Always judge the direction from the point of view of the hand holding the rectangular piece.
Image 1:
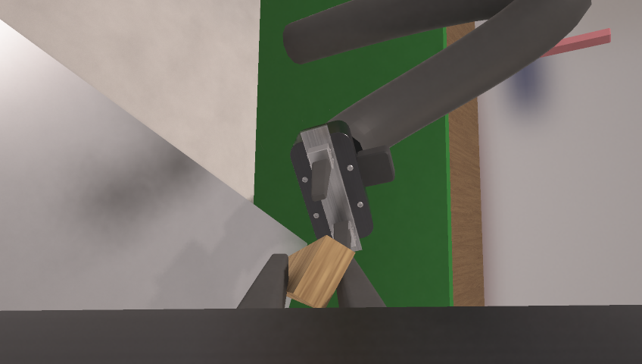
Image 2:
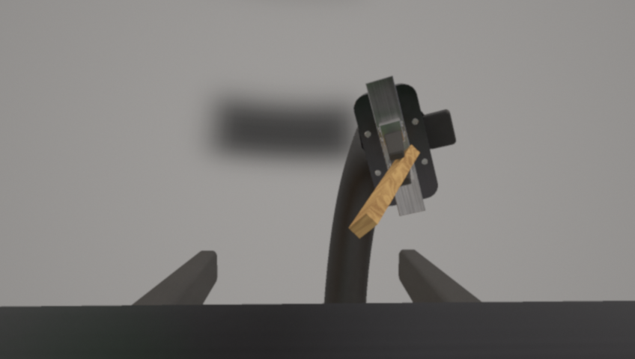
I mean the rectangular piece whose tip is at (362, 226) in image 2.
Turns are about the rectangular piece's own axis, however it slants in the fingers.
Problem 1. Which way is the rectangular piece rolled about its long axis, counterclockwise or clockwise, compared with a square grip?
Clockwise

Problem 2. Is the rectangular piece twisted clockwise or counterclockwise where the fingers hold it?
Clockwise
